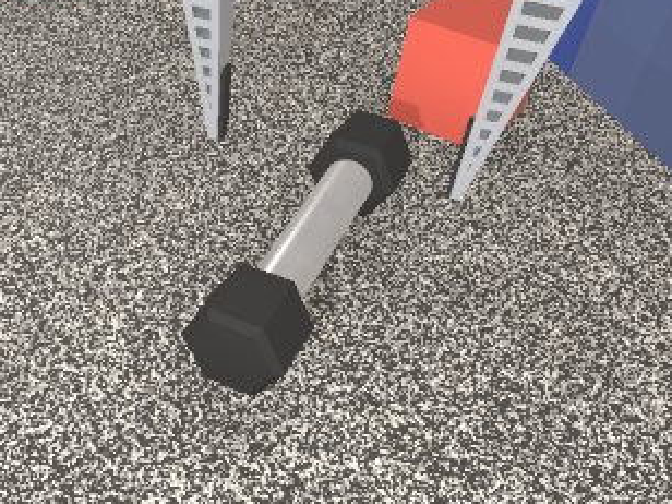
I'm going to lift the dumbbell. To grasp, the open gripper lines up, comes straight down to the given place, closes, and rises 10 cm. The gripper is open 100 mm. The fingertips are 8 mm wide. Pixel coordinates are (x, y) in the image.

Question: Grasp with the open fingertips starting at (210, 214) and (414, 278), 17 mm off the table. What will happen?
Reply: It's held firmly, and lifts cleanly.
